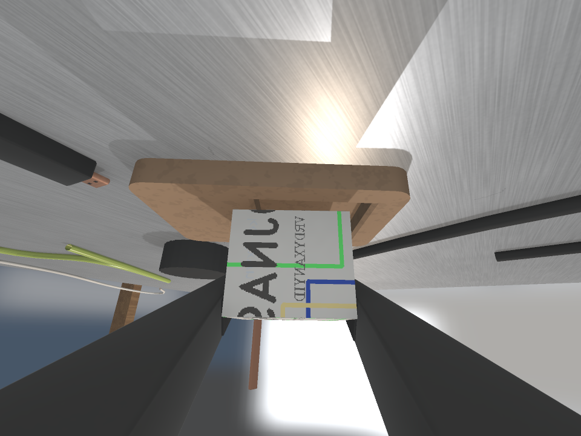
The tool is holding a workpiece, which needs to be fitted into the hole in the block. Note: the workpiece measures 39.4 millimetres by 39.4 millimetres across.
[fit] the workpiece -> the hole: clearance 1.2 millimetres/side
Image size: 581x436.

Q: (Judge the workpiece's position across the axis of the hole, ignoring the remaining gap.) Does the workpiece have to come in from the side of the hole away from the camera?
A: No

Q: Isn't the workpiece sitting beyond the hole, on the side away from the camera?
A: No

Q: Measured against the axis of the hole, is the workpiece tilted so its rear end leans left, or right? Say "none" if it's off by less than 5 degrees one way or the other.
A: none
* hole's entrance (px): [308, 224]
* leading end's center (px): [290, 229]
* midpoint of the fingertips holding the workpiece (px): [290, 287]
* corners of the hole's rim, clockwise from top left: [252, 200], [373, 205], [348, 240], [263, 237]
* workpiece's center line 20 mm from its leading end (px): [290, 279]
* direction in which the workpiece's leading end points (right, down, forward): [0.02, -0.93, 0.37]
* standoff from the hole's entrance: 3.7 mm
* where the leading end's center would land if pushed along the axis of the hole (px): [291, 221]
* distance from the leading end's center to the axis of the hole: 7.9 mm
